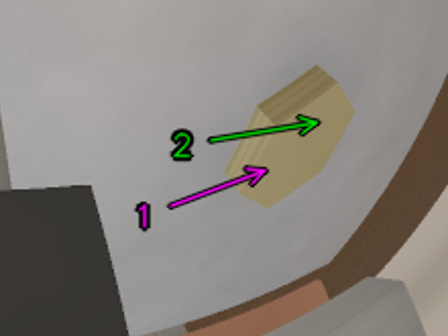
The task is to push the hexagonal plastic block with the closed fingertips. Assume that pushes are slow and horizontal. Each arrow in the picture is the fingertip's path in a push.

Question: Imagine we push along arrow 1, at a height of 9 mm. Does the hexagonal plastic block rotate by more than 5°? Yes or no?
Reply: Yes
